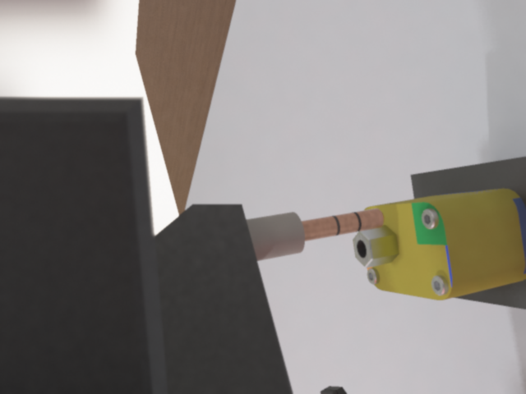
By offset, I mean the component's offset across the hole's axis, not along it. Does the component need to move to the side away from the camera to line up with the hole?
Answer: Yes
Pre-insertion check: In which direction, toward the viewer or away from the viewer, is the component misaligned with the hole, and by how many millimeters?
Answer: Toward the viewer, 22.7 mm
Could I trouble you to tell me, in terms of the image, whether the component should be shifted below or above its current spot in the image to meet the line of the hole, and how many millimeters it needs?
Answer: Below, 9.3 mm
